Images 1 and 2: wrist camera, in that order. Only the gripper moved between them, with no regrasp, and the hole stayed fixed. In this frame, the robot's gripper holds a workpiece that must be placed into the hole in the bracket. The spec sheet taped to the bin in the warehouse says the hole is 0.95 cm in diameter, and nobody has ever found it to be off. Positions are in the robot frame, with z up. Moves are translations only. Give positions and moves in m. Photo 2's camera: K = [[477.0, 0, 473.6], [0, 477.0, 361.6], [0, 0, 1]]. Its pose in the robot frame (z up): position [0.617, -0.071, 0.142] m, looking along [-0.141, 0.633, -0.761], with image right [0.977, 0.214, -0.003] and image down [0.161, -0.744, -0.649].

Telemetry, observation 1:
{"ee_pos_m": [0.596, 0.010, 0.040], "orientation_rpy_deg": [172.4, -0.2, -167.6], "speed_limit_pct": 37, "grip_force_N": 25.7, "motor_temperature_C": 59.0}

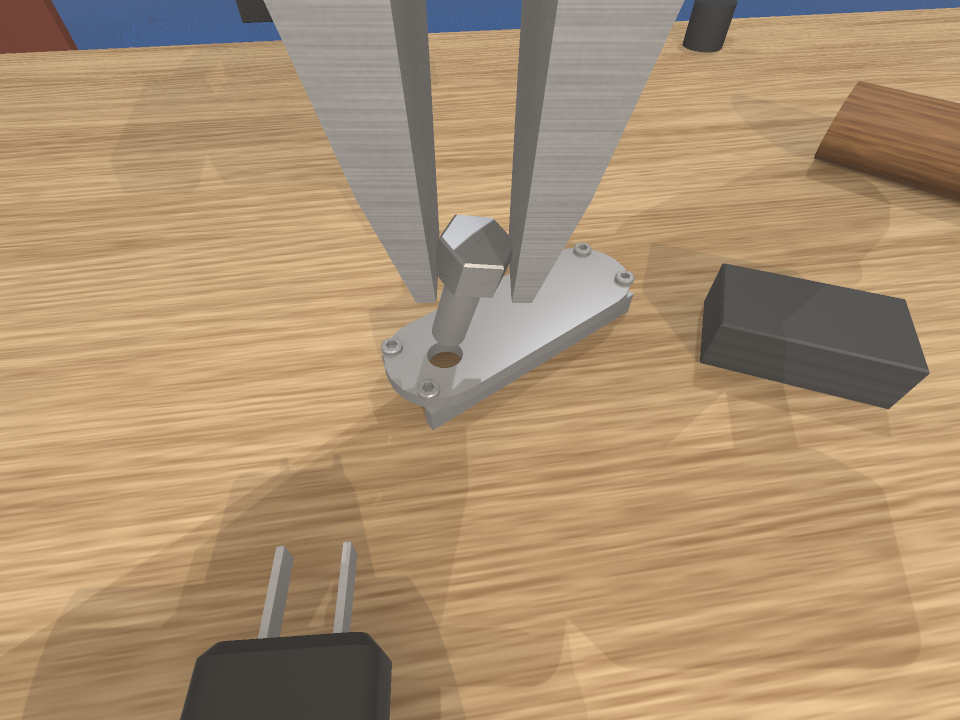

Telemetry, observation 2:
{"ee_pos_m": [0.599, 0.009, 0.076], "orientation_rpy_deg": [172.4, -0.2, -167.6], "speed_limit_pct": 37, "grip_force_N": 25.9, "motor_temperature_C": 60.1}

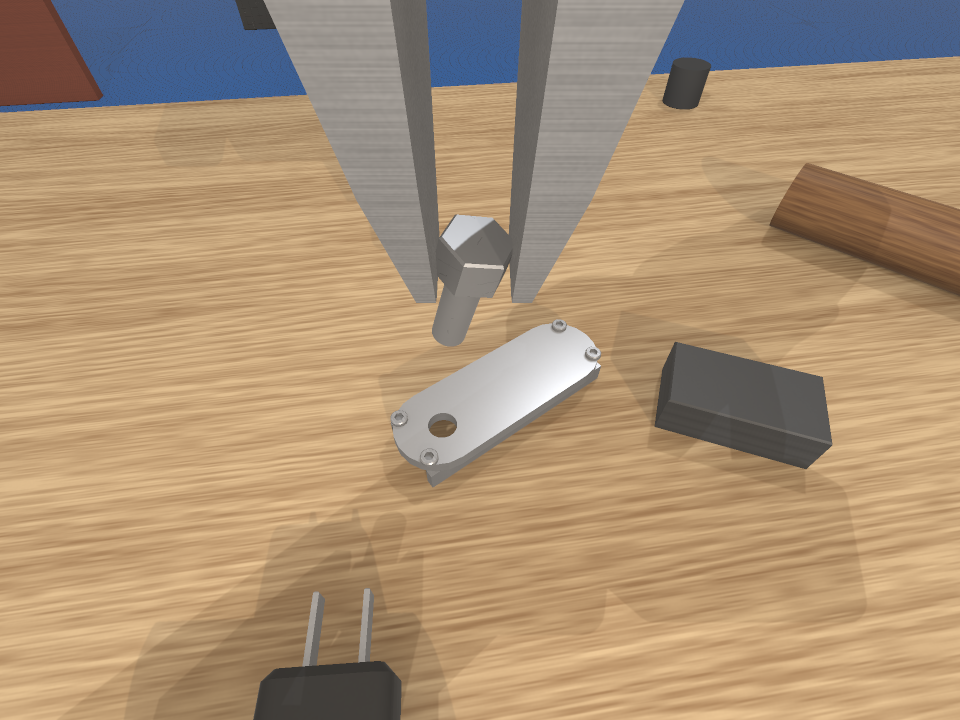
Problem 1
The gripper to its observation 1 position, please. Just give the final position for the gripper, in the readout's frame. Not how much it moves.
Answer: [0.596, 0.010, 0.040]
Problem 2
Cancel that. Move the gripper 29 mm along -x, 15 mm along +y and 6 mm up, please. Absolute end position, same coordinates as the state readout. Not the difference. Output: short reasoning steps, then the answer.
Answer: Now at [0.599, 0.009, 0.076]
Move by [-0.029, 0.015, 0.006]
x: 0.599 - 0.029 = 0.570
y: 0.009 + 0.015 = 0.024
z: 0.076 + 0.006 = 0.082
Answer: [0.570, 0.024, 0.082]
